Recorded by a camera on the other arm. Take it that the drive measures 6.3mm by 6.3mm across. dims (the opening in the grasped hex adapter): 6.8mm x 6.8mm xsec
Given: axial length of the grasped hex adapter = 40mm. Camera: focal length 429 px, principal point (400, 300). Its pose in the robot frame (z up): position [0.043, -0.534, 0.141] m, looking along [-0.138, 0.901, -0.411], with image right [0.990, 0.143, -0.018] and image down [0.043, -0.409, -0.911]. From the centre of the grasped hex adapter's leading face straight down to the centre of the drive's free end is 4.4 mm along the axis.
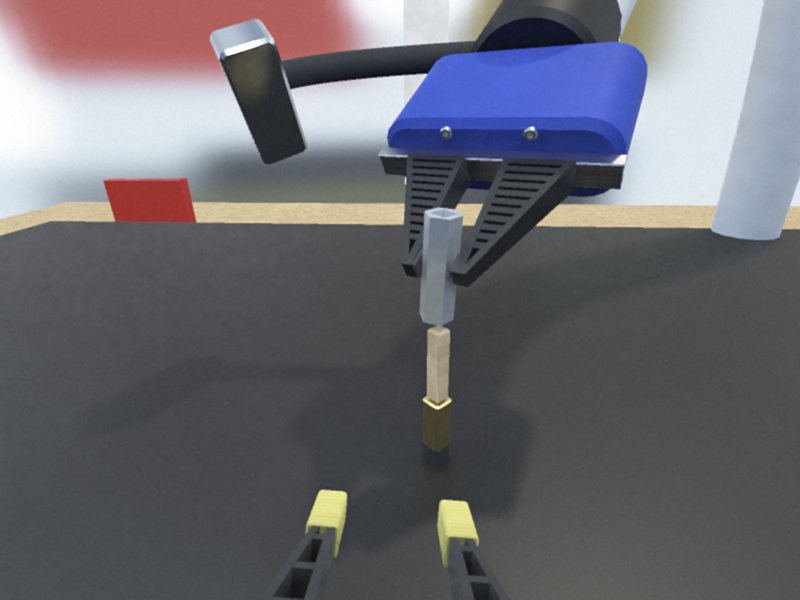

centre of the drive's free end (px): (438, 328)
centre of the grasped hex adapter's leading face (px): (436, 317)
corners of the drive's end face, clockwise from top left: (429, 328), (438, 324), (448, 328), (439, 333)
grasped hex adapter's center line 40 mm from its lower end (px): (443, 214)
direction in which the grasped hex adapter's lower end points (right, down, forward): [-0.02, 0.88, 0.48]
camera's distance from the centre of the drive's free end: 16.4 cm
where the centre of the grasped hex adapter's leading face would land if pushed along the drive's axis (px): (435, 327)
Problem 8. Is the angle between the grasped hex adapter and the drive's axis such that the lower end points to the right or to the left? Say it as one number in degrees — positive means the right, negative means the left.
-3
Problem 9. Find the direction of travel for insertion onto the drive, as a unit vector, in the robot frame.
[0.00, 0.00, -1.00]
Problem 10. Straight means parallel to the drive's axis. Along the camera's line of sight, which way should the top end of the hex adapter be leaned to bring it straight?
Away from the camera
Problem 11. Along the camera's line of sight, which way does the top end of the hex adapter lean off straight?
Toward the camera
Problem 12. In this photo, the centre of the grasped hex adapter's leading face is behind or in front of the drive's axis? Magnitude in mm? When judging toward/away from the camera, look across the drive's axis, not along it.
behind, 0.8 mm
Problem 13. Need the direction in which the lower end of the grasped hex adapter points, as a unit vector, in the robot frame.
[-0.05, 0.07, -1.00]
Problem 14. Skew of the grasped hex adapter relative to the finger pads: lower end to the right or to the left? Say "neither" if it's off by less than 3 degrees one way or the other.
left
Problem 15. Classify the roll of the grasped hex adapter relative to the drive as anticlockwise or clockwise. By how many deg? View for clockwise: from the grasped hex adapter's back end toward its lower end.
0 degrees
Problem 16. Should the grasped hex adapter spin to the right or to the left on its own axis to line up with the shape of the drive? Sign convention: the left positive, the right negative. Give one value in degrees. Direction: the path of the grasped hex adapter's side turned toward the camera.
0
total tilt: 5 degrees
